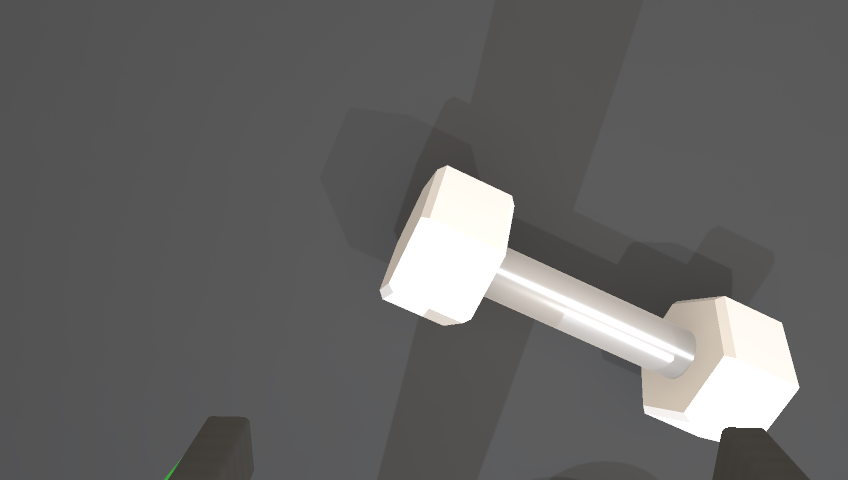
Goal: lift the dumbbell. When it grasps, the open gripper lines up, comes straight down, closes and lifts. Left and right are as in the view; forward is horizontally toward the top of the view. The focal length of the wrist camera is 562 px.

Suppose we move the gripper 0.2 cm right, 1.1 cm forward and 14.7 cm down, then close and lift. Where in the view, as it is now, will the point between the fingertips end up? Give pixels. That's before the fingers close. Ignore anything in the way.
[459, 202]

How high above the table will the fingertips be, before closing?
2.9 cm

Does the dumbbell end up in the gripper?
No

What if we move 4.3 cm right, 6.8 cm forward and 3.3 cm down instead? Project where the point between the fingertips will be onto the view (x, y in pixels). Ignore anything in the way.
[699, 54]

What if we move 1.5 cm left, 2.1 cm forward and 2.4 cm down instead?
[404, 289]
